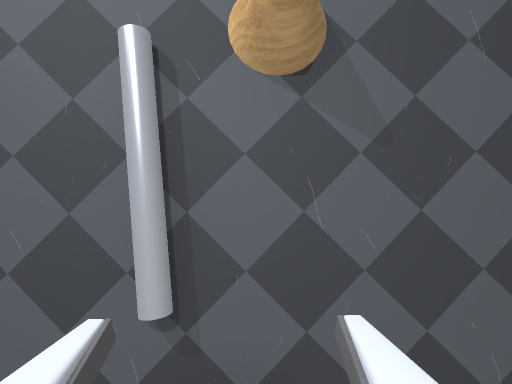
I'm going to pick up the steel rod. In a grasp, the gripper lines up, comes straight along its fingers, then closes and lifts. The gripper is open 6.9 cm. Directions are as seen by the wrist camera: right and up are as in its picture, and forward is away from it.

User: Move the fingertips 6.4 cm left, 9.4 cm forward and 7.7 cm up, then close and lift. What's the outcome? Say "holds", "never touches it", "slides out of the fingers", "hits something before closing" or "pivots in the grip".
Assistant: holds

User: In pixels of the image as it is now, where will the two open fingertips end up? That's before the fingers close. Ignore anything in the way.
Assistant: (86, 137) and (194, 135)

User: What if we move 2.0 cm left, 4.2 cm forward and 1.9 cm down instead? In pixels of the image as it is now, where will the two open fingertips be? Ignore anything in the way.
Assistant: (115, 326) and (266, 324)

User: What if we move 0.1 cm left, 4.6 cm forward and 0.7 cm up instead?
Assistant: (159, 266) and (305, 263)

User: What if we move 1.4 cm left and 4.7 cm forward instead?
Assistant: (133, 281) and (279, 279)

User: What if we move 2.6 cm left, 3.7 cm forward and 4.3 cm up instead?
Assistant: (97, 191) and (253, 189)

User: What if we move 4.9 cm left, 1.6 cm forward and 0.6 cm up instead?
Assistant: (4, 290) and (191, 287)

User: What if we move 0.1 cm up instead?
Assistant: (114, 325) and (335, 322)

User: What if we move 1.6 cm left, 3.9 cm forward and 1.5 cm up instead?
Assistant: (120, 253) and (275, 251)
